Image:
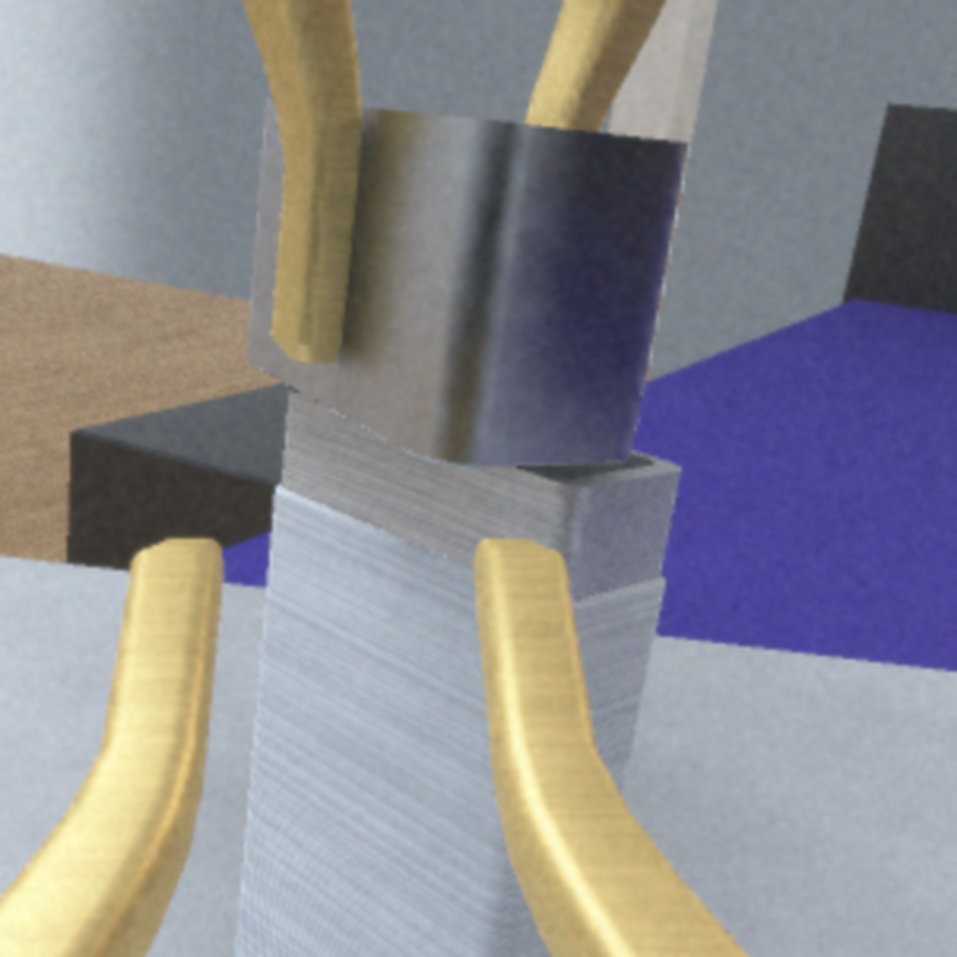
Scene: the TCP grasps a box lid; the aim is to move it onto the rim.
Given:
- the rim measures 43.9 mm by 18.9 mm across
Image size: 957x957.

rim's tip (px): x=473, y=425
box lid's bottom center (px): x=420, y=403
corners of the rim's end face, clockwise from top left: x=279, y=386, x=396, y=378, x=692, y=468, x=577, y=489
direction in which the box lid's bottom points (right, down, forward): [-0.10, 0.94, 0.34]
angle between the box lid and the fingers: 0 degrees
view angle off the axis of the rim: 78 degrees
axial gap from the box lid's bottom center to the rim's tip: 1.8 mm
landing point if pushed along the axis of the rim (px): x=418, y=419
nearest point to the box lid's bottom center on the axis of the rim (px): x=475, y=409
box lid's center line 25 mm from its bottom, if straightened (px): x=450, y=162
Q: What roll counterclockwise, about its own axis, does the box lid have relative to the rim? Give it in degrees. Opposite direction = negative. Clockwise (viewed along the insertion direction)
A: -16
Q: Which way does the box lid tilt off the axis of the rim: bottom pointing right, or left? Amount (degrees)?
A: 0 degrees
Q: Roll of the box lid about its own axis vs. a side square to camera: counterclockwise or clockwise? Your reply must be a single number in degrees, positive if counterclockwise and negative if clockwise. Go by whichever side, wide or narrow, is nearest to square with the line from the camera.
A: 31
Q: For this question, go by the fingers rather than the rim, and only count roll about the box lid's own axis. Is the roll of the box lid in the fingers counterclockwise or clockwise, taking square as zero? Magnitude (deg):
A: clockwise, 16 degrees
